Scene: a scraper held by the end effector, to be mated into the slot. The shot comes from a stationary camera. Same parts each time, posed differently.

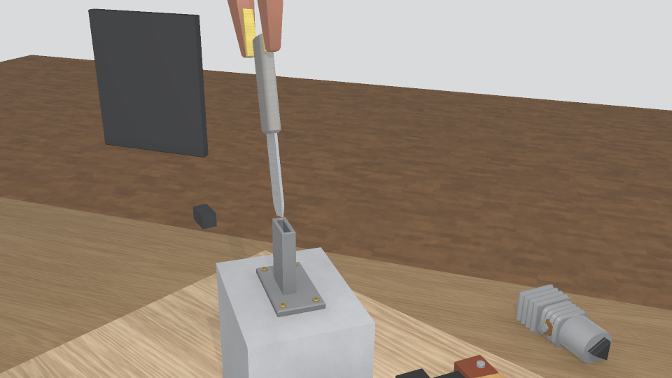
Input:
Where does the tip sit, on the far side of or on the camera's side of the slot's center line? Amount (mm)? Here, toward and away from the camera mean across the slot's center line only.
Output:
camera's side, 3 mm
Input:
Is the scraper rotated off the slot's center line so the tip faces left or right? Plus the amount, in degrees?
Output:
right, 5°
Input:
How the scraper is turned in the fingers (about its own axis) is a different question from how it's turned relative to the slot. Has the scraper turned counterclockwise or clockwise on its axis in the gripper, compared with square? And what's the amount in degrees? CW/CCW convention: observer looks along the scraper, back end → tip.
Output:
clockwise, 15°
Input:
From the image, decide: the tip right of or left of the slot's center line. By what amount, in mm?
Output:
left, 3 mm

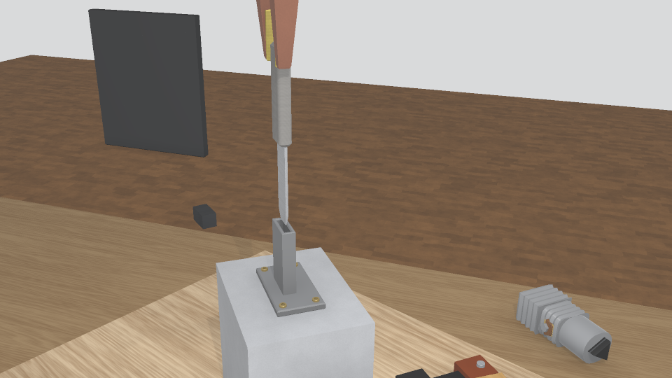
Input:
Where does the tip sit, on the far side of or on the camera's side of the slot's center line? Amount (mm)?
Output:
0 mm
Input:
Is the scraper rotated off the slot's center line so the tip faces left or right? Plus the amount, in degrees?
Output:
0°
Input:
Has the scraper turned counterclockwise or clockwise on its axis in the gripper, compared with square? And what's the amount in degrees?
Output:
0°
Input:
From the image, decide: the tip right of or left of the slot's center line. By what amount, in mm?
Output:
0 mm

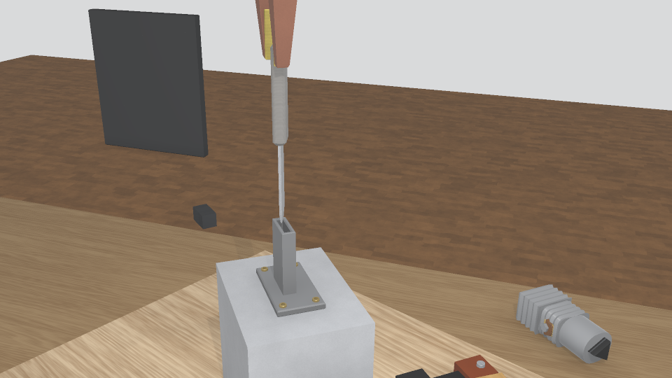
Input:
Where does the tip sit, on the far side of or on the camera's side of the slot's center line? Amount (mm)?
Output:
far side, 4 mm
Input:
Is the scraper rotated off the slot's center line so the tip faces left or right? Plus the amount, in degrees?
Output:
0°
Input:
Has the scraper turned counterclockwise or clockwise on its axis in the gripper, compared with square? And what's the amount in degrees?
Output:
clockwise, 21°
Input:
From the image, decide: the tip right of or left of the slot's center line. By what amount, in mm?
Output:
left, 1 mm

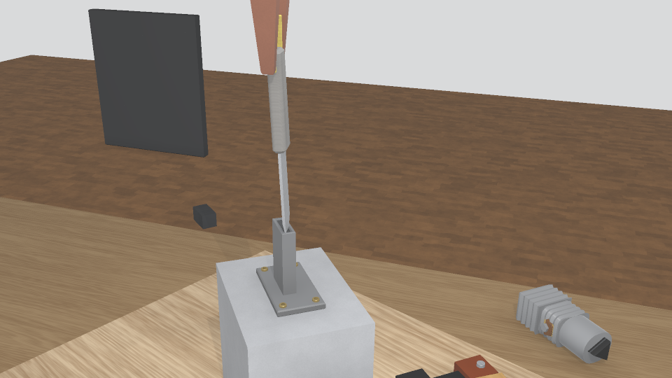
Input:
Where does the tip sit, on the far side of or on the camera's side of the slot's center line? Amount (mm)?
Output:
camera's side, 8 mm
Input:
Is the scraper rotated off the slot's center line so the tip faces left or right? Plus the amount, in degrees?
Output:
right, 2°
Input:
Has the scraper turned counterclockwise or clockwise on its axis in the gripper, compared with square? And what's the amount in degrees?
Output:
0°
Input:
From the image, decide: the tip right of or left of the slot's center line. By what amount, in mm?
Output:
right, 2 mm

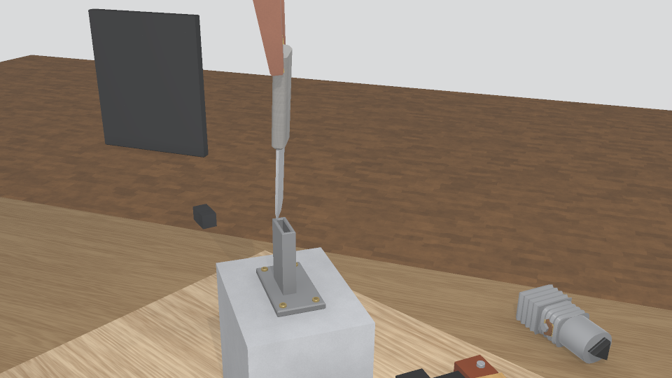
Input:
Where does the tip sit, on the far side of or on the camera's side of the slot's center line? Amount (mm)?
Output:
far side, 12 mm
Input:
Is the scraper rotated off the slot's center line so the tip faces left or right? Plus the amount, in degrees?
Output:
left, 2°
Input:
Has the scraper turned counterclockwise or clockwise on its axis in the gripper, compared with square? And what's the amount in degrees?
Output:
clockwise, 9°
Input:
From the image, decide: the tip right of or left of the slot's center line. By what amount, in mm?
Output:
left, 3 mm

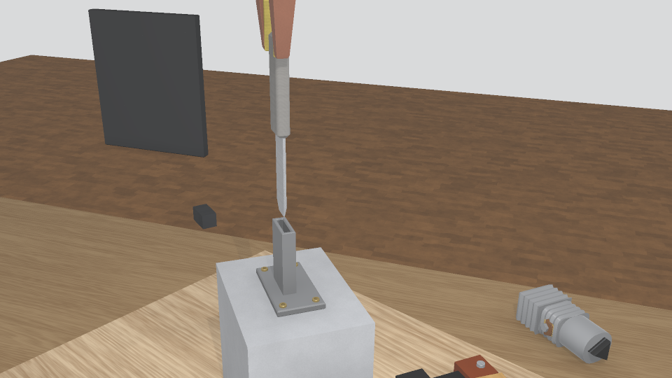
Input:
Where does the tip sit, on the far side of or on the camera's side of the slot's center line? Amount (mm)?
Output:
0 mm
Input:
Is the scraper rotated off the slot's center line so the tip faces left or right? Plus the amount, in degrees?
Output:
0°
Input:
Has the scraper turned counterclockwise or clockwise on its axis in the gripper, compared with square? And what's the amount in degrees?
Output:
0°
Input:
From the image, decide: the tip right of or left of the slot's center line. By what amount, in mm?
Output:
left, 1 mm

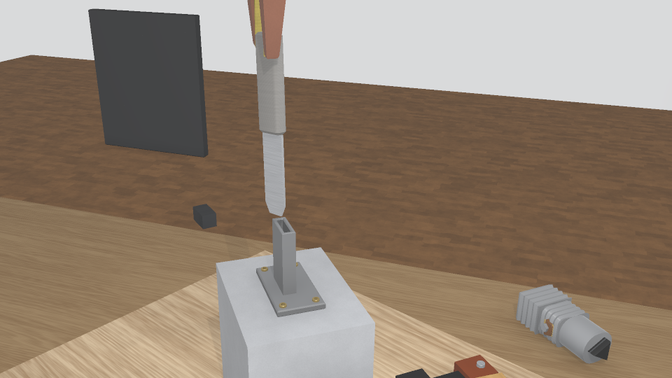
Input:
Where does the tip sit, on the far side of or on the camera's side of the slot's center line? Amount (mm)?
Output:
camera's side, 1 mm
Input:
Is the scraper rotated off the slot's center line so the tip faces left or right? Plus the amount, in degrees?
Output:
right, 1°
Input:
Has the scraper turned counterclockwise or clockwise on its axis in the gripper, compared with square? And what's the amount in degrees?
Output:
counterclockwise, 27°
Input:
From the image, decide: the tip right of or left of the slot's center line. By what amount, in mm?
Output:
left, 5 mm

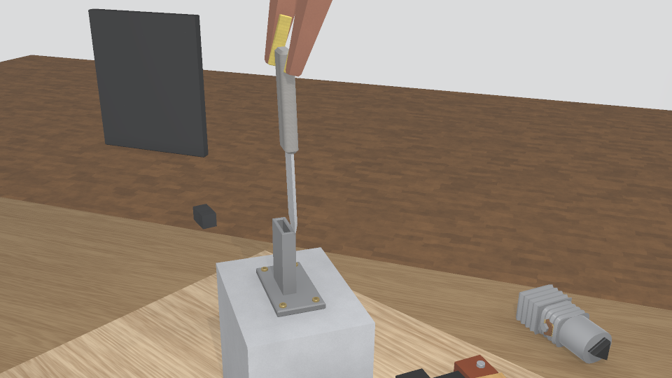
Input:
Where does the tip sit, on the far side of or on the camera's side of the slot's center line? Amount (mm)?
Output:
camera's side, 9 mm
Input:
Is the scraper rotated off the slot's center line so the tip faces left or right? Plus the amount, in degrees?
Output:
right, 2°
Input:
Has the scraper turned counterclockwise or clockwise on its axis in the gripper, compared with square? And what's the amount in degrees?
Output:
clockwise, 13°
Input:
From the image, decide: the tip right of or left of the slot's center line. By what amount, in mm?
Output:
right, 7 mm
